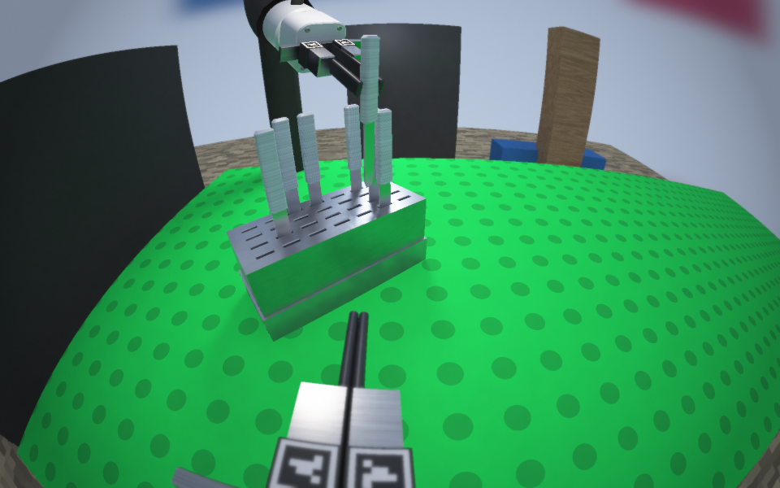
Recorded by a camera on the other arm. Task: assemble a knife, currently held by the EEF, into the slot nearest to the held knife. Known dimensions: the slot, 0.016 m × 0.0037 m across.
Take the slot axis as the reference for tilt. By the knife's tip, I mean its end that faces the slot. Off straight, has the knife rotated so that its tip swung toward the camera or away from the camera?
Away from the camera

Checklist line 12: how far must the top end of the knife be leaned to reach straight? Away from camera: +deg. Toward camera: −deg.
7°

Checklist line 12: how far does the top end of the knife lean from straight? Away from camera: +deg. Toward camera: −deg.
-7°

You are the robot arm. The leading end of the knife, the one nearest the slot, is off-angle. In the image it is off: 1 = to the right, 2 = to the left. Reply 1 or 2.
2

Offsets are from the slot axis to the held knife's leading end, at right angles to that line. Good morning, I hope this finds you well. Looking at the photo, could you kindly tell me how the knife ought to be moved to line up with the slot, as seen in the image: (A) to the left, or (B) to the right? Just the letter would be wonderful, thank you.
A
